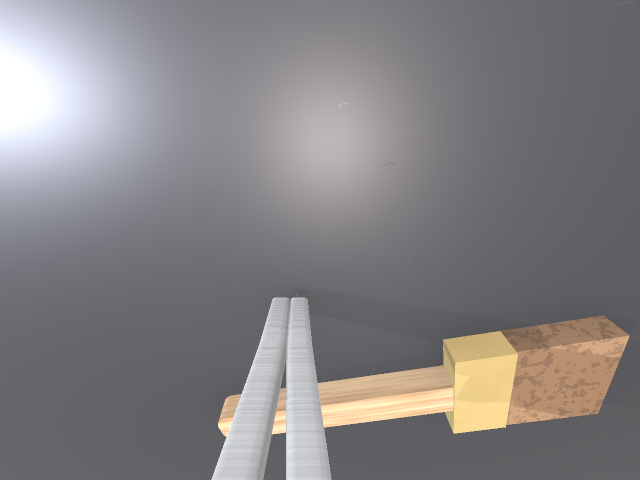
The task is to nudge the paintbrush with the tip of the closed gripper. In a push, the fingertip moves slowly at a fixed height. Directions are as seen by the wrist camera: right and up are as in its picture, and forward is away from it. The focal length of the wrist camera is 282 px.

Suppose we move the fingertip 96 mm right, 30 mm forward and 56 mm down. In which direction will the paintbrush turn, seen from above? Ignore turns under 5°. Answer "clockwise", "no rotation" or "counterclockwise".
no rotation

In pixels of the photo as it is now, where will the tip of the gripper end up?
[483, 402]

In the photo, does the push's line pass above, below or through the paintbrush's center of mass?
Through it
